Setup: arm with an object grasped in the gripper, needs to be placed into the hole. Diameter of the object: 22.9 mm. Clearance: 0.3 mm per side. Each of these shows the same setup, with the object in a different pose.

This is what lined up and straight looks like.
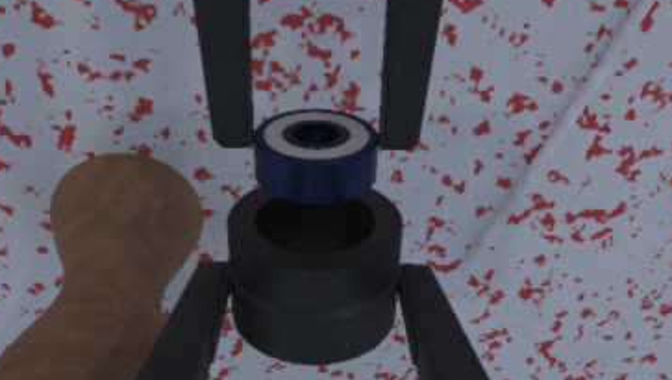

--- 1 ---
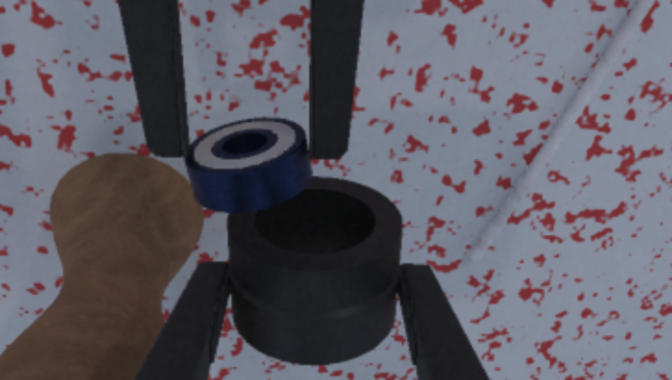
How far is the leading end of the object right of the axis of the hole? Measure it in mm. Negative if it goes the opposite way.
-12
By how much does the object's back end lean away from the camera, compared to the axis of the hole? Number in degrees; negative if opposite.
1
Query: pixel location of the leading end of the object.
[253, 180]
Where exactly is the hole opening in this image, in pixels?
[315, 219]
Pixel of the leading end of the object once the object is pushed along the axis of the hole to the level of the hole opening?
[254, 216]

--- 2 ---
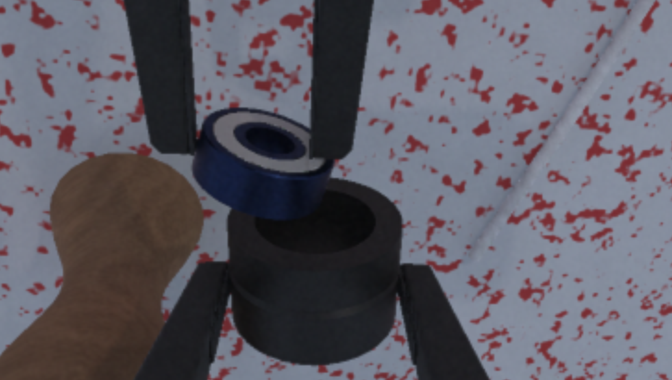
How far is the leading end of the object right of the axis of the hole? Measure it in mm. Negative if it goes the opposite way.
-10
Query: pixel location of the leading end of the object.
[257, 180]
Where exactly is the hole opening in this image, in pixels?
[315, 219]
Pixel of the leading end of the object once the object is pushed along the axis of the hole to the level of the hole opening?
[260, 251]

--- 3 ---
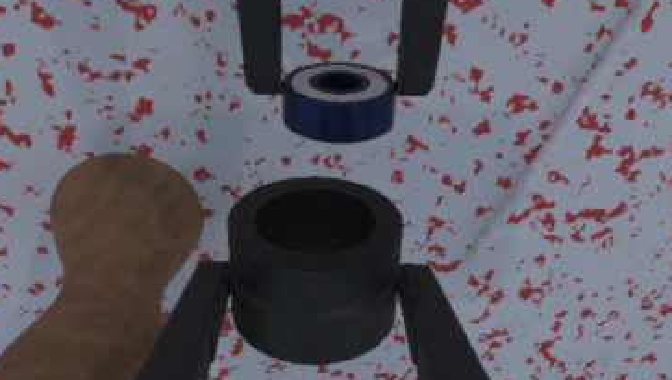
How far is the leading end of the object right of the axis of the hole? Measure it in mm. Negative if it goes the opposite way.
4
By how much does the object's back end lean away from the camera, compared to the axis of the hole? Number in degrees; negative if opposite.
0
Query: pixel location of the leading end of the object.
[338, 118]
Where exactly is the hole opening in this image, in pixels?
[315, 219]
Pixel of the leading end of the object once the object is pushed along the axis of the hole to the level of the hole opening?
[336, 175]

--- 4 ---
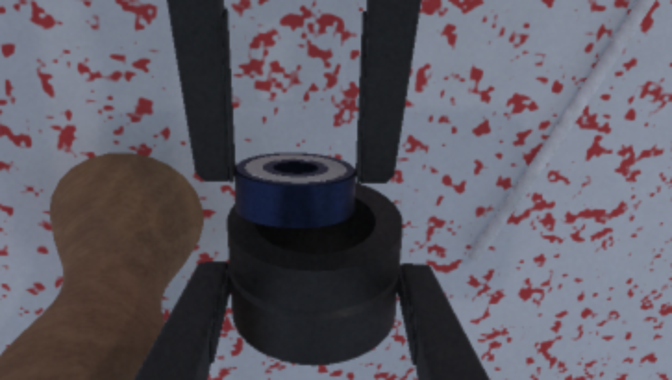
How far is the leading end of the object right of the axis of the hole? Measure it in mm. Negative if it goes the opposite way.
-4
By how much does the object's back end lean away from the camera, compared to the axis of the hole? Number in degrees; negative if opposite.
13
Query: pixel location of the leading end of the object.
[294, 207]
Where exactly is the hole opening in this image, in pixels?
[315, 219]
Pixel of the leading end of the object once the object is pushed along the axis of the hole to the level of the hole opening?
[294, 219]

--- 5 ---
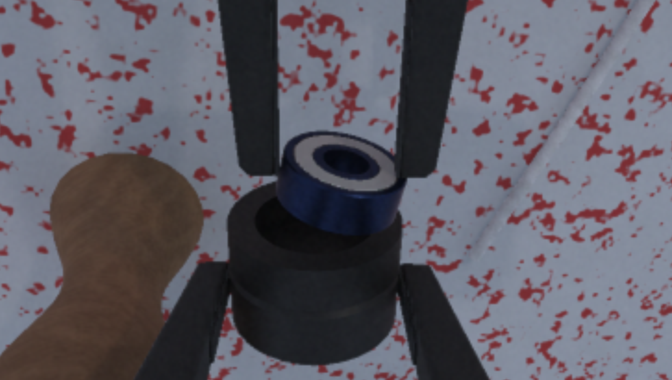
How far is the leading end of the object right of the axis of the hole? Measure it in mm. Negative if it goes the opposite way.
4
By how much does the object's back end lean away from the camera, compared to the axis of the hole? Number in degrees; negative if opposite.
-1
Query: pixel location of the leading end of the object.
[336, 198]
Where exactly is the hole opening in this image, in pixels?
[315, 219]
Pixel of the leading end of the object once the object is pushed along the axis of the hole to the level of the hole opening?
[335, 230]

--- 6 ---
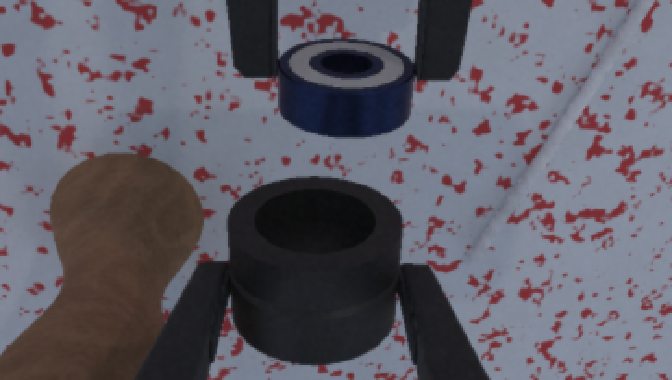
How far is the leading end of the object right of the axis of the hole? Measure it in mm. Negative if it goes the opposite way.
5
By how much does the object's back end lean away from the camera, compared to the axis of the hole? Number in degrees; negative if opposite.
-2
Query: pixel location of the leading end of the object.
[344, 106]
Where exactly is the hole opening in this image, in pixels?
[315, 219]
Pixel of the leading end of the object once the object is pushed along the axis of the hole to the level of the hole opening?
[340, 231]

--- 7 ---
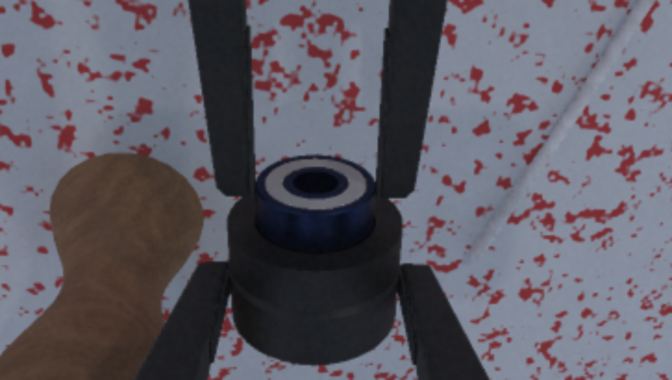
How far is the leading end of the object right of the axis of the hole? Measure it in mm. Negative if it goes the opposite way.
0
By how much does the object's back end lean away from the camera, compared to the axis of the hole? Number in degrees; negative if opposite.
0
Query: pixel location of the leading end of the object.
[315, 217]
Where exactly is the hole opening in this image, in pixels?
[315, 219]
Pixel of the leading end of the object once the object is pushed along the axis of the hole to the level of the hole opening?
[315, 218]
